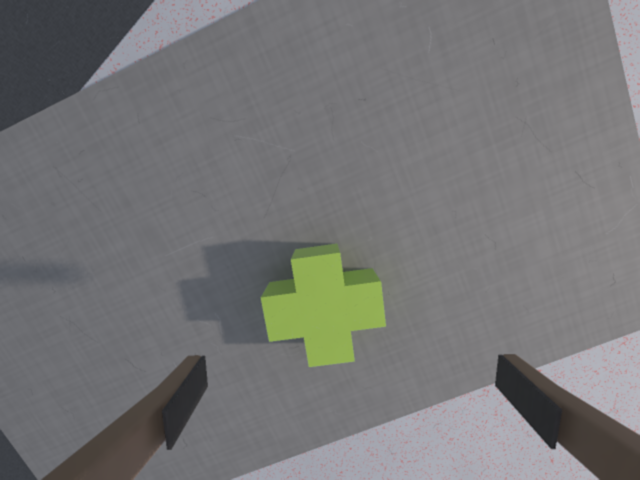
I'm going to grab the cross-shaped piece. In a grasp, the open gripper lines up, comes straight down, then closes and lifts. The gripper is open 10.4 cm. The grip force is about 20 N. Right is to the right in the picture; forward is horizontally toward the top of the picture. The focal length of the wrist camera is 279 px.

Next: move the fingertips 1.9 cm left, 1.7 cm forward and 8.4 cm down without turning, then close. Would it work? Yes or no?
Yes

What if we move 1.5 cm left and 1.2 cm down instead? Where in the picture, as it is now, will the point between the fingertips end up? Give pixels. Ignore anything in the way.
[310, 351]

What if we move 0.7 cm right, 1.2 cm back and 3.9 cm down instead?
[355, 342]

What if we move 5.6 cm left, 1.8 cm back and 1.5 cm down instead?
[215, 384]

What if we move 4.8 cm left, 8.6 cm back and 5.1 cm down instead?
[259, 444]

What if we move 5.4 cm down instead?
[340, 308]

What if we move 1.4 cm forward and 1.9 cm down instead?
[346, 310]

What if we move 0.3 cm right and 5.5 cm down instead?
[346, 307]

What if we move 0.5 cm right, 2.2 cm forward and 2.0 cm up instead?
[376, 344]
